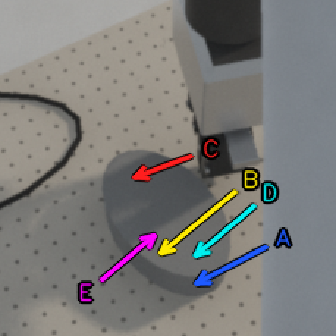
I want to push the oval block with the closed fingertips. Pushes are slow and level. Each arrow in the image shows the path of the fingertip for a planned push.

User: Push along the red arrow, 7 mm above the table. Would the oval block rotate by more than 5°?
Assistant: Yes.
